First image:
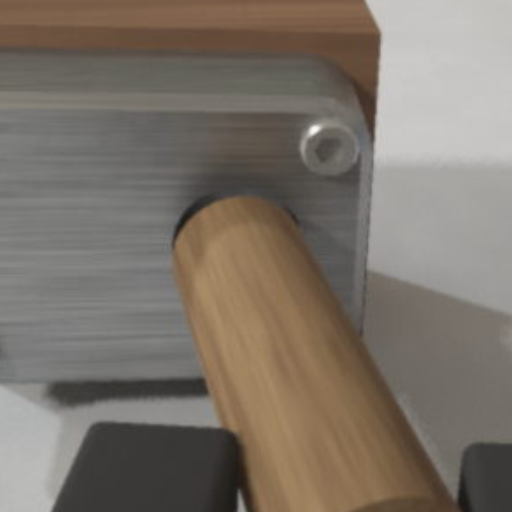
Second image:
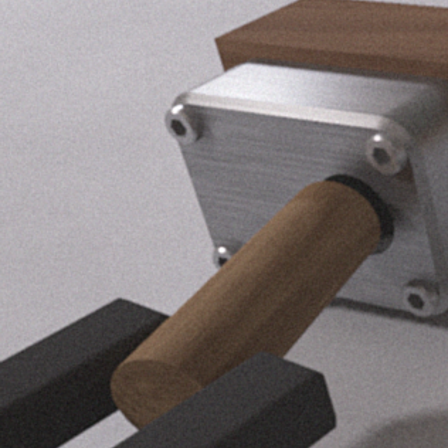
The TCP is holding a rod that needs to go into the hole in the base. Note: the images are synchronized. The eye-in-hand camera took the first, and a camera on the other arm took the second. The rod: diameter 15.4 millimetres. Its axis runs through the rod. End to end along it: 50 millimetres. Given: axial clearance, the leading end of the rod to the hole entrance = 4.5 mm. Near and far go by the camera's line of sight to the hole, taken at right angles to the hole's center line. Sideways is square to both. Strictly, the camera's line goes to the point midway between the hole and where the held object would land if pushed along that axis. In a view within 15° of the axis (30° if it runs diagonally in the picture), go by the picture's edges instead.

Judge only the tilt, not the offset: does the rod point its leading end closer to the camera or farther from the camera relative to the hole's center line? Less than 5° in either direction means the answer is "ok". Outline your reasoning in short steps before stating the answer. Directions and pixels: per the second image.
If it were straight, the rod would be seen about 50° from end-on
It's seen about 41° from end-on
Its back end leans 50 - 41 = 9° closer to the camera, so its leading end points farther from the camera
Answer: Farther
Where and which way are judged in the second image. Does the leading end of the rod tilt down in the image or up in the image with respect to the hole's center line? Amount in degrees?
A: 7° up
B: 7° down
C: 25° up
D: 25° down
A
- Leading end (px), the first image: (237, 255)
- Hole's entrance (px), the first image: (238, 246)
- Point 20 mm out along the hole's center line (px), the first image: (238, 338)
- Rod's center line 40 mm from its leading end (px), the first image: (339, 489)
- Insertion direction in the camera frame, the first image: [-0.14, -0.39, 0.91]
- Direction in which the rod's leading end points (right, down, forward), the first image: [-0.34, -0.39, 0.86]
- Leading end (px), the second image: (337, 221)
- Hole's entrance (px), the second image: (355, 215)
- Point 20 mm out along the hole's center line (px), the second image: (277, 272)
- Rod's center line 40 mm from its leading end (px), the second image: (207, 361)
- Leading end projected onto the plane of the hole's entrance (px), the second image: (353, 209)
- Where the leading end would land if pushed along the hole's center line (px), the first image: (237, 237)
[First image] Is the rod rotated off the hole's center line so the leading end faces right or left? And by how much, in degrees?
Left, 12°
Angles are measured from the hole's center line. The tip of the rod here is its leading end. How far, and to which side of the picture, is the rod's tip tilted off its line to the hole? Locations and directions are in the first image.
12° to the left
